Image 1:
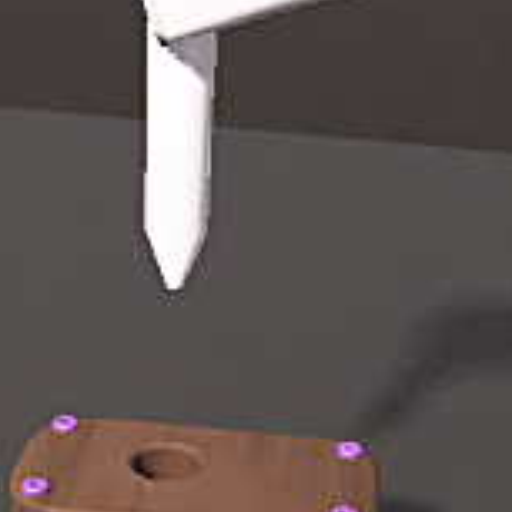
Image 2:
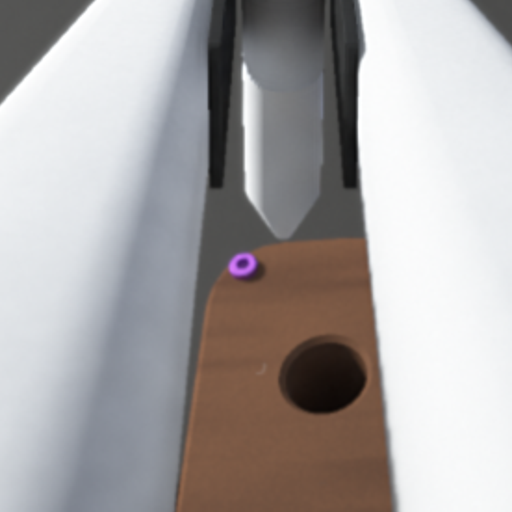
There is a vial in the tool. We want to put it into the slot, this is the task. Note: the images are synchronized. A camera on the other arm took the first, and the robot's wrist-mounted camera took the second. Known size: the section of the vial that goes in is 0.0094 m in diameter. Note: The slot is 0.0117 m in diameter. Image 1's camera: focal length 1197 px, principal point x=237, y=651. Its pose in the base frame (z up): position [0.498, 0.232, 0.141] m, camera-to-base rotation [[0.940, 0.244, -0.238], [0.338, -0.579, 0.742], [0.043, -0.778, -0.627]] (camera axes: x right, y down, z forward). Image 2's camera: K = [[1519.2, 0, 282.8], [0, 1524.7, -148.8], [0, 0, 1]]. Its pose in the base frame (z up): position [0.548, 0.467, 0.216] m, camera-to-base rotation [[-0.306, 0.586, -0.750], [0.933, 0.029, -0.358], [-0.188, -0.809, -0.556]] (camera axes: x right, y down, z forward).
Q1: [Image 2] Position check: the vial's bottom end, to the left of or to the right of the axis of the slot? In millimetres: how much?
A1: Left, 0.3 mm
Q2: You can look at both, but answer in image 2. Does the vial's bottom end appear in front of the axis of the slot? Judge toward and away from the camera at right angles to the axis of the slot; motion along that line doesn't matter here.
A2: Yes
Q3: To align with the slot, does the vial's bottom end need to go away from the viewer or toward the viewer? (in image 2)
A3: Away
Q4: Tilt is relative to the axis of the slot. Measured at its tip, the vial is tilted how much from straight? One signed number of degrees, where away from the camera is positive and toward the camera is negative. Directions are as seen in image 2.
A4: +3°
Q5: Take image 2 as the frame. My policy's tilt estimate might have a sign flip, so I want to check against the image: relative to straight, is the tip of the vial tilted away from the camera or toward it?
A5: The tip is tilted away from the camera.
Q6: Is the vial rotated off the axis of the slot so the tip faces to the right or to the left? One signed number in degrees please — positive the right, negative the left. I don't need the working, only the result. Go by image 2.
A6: -11
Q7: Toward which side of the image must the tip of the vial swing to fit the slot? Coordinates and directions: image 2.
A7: Right
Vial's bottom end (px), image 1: x=174, y=286
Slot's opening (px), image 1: x=166, y=460
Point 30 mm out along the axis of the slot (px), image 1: x=167, y=291
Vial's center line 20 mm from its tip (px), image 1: x=179, y=147
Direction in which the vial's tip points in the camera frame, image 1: [-0.05, 0.88, 0.47]
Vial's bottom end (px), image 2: x=283, y=232
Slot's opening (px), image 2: x=325, y=374
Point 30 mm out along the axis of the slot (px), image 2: x=284, y=229
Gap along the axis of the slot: 30.9 mm
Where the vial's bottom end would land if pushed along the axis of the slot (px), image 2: x=324, y=381
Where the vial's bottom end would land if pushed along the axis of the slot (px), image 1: x=173, y=461
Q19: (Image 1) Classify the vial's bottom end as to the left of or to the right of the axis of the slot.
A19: Right
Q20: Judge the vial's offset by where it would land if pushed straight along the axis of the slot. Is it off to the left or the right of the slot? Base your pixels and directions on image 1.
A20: right
